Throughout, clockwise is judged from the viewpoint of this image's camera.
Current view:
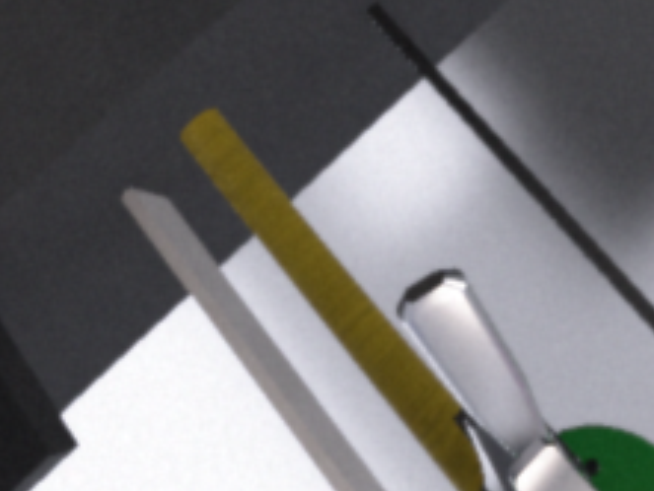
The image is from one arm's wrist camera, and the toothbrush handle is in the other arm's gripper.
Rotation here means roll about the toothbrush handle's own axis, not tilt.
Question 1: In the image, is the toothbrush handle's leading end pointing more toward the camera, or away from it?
Toward
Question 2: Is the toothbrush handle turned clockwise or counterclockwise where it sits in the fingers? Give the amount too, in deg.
15° clockwise
